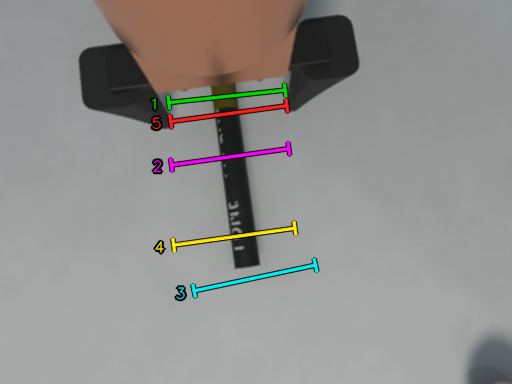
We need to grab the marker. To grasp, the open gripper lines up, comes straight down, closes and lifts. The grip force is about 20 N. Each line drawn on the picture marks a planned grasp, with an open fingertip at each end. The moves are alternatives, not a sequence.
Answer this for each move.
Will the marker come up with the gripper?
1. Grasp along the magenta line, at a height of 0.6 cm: Yes.
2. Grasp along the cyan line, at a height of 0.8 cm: No.
